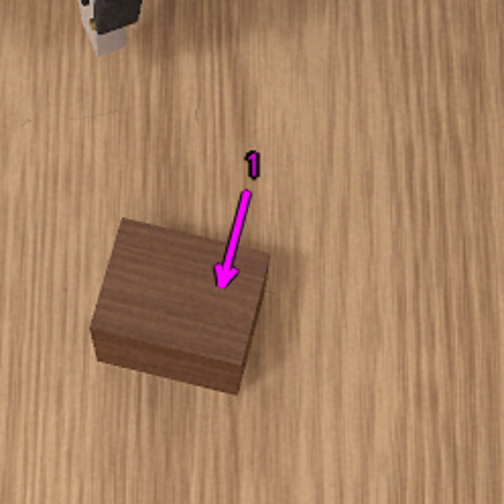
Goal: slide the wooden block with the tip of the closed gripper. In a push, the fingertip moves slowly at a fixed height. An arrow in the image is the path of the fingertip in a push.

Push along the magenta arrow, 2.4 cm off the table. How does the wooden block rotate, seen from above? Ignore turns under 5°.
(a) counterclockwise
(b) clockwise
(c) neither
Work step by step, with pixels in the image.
The push goes from (246, 193) to (221, 284).
In the image, it goes mostly down.
The center of mass is at (181, 308).
The push's line passes right of the center of mass.
Pushing down, right of the center of mass, turns it clockwise.
Answer: b
